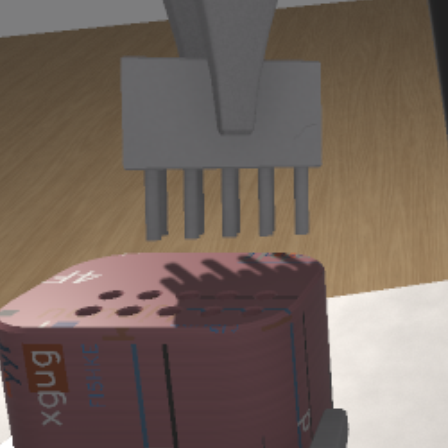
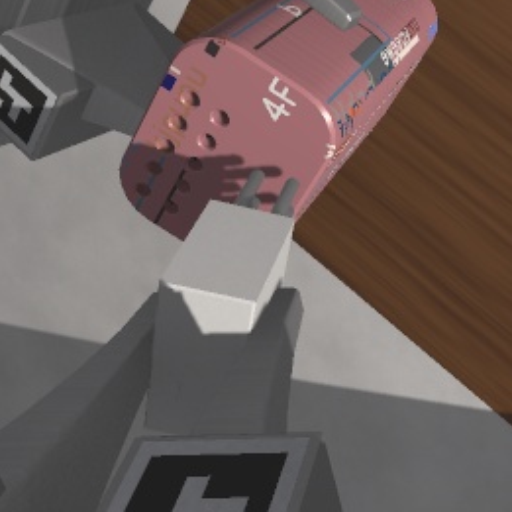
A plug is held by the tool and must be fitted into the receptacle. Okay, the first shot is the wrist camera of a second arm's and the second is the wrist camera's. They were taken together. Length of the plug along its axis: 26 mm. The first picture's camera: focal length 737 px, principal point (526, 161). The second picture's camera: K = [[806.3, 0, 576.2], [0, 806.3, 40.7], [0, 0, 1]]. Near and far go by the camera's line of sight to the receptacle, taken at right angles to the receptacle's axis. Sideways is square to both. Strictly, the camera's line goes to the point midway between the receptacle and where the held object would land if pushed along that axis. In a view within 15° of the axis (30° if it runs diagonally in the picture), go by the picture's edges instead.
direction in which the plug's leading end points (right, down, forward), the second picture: [-0.01, -0.45, 0.89]

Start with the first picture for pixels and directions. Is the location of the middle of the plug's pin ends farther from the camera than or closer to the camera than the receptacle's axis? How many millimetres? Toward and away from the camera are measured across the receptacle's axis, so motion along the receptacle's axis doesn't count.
16.0 mm farther

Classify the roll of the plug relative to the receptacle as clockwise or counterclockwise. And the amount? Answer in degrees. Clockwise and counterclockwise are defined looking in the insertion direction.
16° counterclockwise

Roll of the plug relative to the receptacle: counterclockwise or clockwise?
counterclockwise
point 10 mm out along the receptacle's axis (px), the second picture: (137, 190)
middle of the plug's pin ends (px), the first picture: (231, 234)

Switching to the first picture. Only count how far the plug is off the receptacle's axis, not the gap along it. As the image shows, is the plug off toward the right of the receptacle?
Yes
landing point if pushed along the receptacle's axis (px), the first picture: (233, 256)

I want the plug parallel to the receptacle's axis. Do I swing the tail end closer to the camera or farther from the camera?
closer

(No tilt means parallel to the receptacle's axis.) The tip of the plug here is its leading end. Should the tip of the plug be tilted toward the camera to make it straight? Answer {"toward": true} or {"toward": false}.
{"toward": false}
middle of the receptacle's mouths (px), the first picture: (179, 302)
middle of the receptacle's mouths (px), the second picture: (179, 155)

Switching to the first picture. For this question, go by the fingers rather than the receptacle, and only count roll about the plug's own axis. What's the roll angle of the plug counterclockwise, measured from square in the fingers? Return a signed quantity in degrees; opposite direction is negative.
-19
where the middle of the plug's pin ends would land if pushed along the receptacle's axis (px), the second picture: (277, 218)
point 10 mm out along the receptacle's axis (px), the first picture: (171, 228)
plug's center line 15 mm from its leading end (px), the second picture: (229, 304)
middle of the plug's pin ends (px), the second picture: (266, 231)
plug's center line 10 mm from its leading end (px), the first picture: (230, 168)

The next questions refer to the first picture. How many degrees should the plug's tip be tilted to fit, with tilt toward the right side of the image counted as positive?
4°

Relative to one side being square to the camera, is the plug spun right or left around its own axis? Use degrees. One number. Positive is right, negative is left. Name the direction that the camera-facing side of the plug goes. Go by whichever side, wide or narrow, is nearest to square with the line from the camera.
-5

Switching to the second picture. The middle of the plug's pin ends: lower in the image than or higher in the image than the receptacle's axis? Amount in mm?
17.3 mm lower

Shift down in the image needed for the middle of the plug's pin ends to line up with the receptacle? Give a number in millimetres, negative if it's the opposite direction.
-17.3
